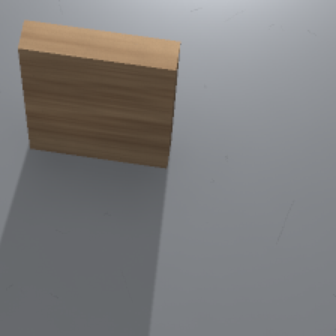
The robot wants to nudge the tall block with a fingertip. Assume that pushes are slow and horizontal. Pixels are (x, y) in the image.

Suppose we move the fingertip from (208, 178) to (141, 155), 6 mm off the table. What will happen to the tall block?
It slides along with almost no turn.
